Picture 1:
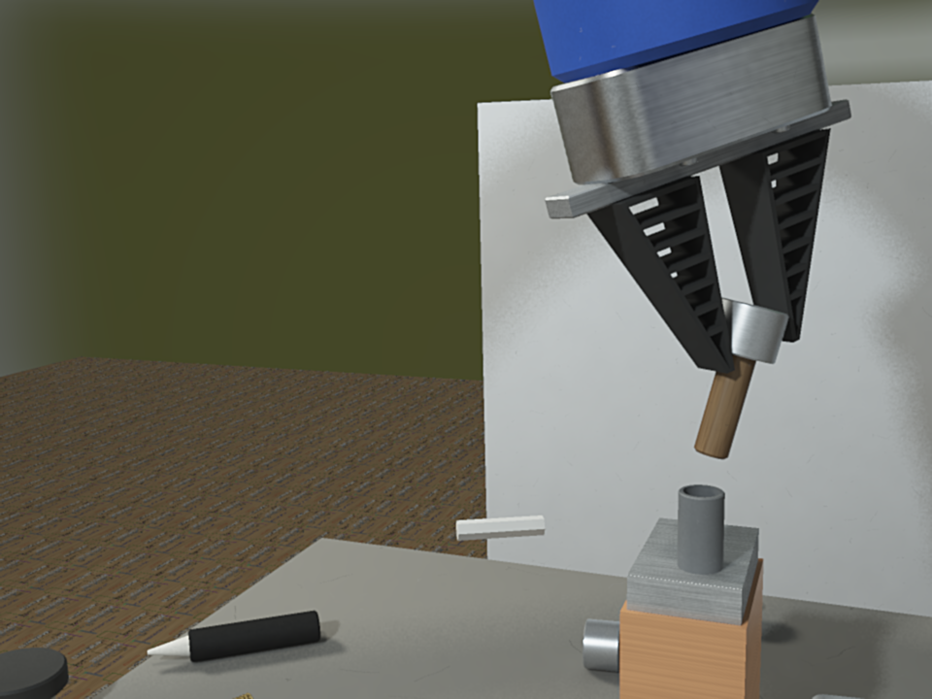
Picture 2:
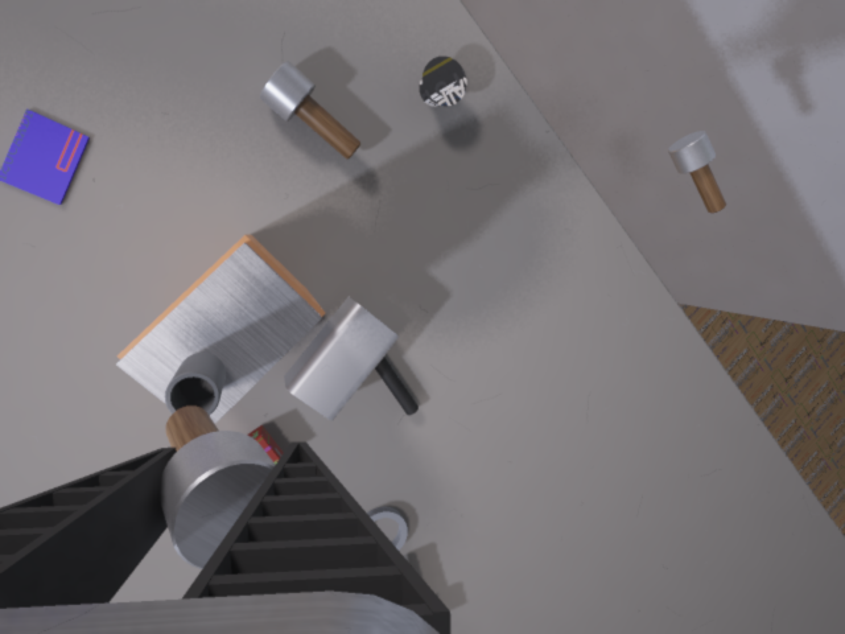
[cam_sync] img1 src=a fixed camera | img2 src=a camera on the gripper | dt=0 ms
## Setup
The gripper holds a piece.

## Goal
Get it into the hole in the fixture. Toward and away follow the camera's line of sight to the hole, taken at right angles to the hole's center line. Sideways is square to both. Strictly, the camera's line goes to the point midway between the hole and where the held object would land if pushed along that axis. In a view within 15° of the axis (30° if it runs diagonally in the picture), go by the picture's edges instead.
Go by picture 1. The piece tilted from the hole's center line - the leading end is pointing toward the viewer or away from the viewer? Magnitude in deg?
toward, 8°
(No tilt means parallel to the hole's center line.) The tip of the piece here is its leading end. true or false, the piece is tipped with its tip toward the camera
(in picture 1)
true
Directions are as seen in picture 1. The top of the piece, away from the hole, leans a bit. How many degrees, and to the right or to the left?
15° to the right
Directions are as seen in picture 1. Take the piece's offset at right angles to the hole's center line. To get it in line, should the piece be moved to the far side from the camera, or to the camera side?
To the far side from the camera, 3 mm.
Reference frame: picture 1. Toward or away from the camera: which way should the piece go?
Away from the camera
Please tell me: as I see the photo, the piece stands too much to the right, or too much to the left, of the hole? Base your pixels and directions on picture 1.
Too much to the right
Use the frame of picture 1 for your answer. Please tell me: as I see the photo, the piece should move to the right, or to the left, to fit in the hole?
To the left
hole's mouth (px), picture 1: [701, 491]
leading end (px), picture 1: [710, 454]
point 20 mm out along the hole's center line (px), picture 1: [702, 428]
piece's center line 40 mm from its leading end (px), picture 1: [747, 328]
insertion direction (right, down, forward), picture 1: [0.02, 0.98, 0.18]
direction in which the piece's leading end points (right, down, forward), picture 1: [-0.25, 0.96, 0.10]
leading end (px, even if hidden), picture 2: [188, 425]
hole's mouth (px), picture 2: [192, 396]
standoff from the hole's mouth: 13 mm
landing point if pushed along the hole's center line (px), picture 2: [194, 409]
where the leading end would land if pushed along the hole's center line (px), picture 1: [709, 494]
